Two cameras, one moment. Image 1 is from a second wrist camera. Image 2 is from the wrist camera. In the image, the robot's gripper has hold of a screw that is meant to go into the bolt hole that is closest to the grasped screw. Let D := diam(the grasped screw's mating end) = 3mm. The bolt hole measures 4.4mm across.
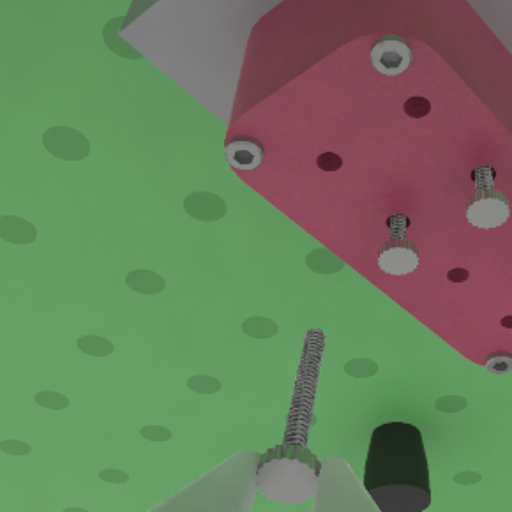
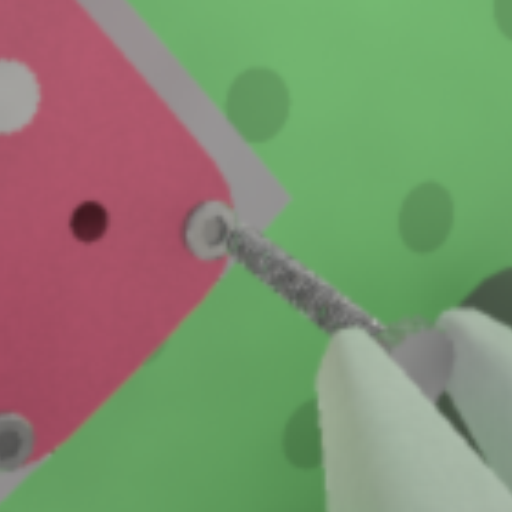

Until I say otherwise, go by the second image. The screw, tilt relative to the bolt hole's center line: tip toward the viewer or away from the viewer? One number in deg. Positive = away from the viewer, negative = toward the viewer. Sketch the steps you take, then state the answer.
Tip at (238, 238)
20 mm back along its center line: (367, 339)
If it were straight, that would be at (363, 268)
The difference has a component of 29.4 px away from the viewer
At about 11.1 px/mm, that's 29.4 / 11.1 = 2.6 mm
Its tail end leans asin(2.6 / 20) = 7° that way, so its tip points toward the viewer
Final answer: -7
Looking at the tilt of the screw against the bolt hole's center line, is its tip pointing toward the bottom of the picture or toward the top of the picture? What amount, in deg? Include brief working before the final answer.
Tip at (238, 238)
20 mm back along its center line: (367, 339)
If it were straight, that would be at (363, 268)
The difference has a component of 67.9 px toward the bottom of the picture
At about 14.46 px/mm, that's 67.9 / 14.46 = 4.7 mm
Its tail end leans asin(4.7 / 20) = 14° that way, so its tip points toward the top of the picture
Final answer: up, 14°
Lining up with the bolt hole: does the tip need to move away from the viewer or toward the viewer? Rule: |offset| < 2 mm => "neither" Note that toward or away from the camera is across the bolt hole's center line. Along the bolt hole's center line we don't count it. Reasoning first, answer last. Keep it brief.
The second image: tip at (238, 238), bolt hole at (89, 221)
The first image: tip at (315, 335), bolt hole at (329, 161)
Let g be the gap along the axis, d the offset away from the second image's camera, and s the offset downward in the second image
s ≈ -2.0 mm
In the second image it looks 12.6 mm out along the axis: 0.38 g + 0.92 d + 0.02 s = 12.6
In the first image it looks 24.4 mm out along the axis: 0.66 g - 0.19 d - 0.72 s = 24.4
Solving: g = 34.6 mm, d = -0.6 mm
Final answer: neither
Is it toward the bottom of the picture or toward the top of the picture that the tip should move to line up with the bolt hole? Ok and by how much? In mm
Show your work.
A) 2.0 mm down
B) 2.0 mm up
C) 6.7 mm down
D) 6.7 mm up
Tip at (238, 238), bolt hole at (89, 221)
Gap along the axis ≈ 34.4 mm
Pushed straight in, it lands at (89, 202)
Its miss has a component of 19.2 px toward the top of the picture
Scale that way ≈ 9.64 px/mm
Offset = 19.2 / 9.64 = 2.0 mm
Final answer: A
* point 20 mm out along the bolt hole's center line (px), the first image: (322, 249)
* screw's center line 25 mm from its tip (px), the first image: (288, 473)
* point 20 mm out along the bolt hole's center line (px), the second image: (167, 244)
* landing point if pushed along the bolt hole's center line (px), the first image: (329, 171)
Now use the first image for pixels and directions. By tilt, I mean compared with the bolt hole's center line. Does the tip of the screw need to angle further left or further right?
Further left
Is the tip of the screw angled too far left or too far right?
Too far right
